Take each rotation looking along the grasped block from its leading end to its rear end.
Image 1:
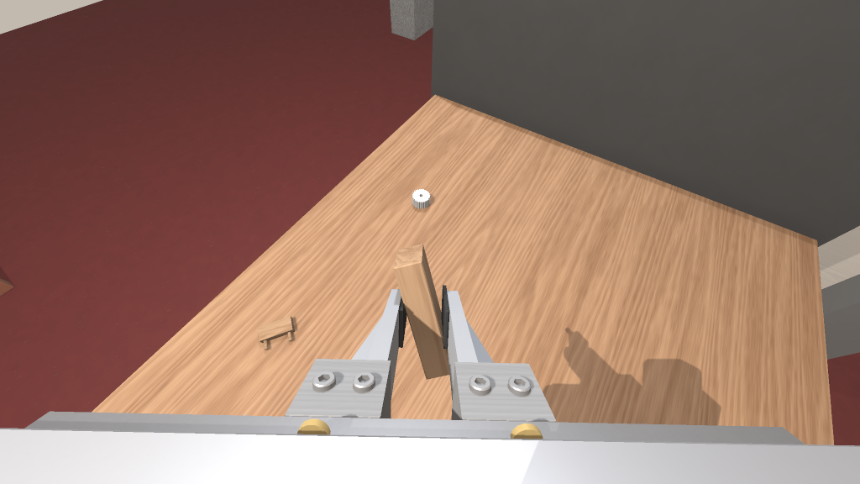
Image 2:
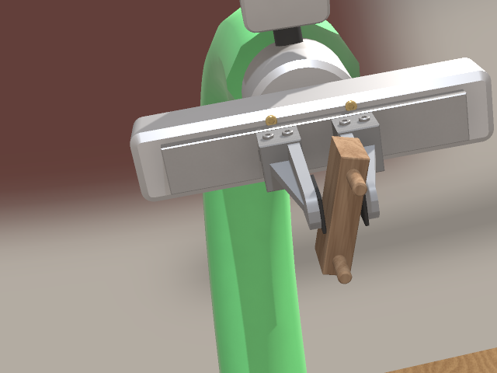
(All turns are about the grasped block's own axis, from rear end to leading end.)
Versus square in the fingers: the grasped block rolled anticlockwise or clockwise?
Clockwise
